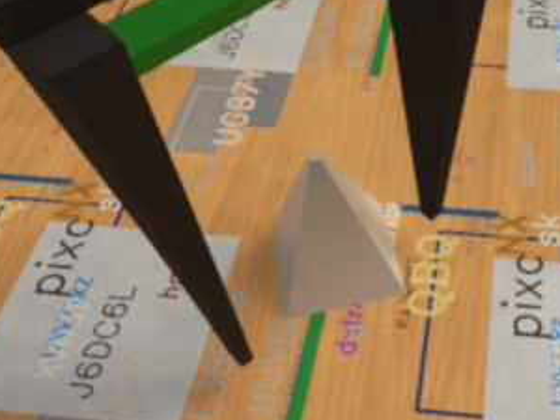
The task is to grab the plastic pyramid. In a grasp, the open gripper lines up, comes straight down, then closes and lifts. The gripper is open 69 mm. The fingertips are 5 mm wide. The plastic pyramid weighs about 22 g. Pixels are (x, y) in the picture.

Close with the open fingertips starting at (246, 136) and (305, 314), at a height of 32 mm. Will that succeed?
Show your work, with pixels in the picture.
Way in: clear.
Between the pads: nothing. They close 5 mm to the side of it.
Answer: No
